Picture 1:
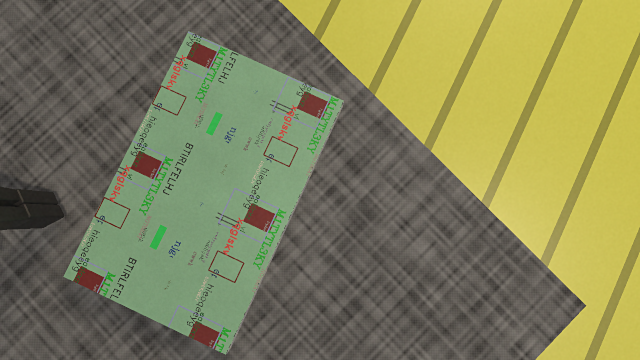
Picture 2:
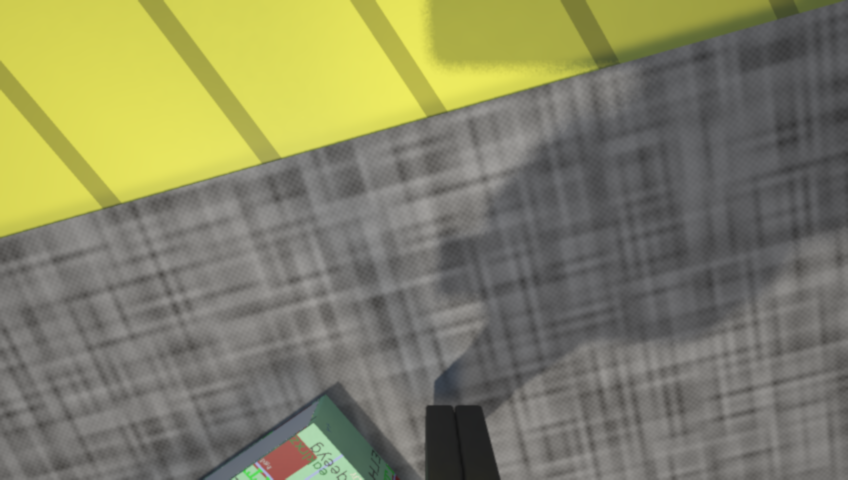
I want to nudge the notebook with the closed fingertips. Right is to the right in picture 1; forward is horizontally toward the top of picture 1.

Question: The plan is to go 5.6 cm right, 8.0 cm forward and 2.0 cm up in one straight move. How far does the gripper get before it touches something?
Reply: All the way
